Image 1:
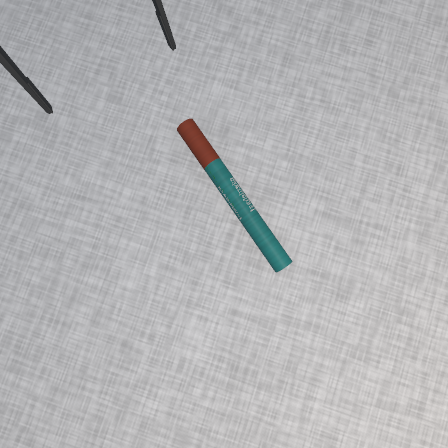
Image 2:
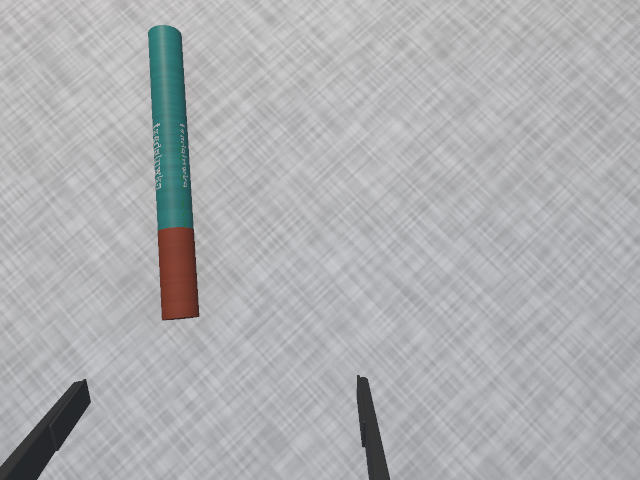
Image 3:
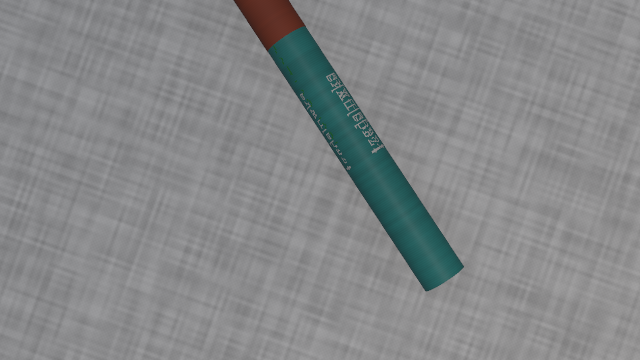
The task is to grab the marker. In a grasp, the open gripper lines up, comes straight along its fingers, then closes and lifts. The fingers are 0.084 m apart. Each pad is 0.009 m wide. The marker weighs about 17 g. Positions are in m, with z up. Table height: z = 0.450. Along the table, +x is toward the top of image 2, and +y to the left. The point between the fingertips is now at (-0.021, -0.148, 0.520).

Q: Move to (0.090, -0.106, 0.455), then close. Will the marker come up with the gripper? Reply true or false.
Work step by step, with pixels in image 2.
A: Open fingertips: (84, 136) and (257, 133)
Their height above the table: 0.005 m
Way in: clear.
The fingers overlap it by 0.015 m from their tips.
Width at the pads: 0.016 m
Once gripped, the pads press on it about 5° from head-on.
Weight: about 17 g
Center of mass: (172, 169)
The pads can hold that.
Answer: true

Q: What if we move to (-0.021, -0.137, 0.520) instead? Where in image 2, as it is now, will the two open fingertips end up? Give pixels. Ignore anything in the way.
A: (52, 390) and (319, 386)

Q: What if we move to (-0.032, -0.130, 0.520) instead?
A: (27, 427) and (298, 423)

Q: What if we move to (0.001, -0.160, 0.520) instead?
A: (131, 320) and (393, 316)

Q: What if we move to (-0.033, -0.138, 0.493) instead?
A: (93, 416) and (323, 413)

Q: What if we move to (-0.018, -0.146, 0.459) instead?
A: (150, 367) and (342, 364)

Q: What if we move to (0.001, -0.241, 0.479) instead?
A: (369, 321) and (577, 318)

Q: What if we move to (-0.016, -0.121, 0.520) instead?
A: (3, 373) and (268, 370)

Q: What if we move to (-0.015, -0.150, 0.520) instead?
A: (93, 370) and (359, 367)
